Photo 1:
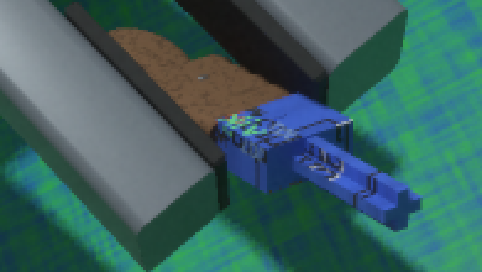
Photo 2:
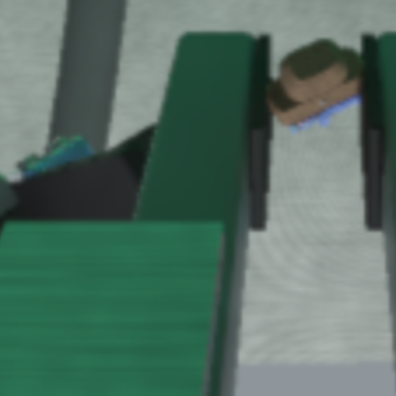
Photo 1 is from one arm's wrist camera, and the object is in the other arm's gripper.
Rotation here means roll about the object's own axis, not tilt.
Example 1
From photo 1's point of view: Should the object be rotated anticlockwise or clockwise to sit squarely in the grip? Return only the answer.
anticlockwise
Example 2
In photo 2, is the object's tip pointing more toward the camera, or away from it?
away
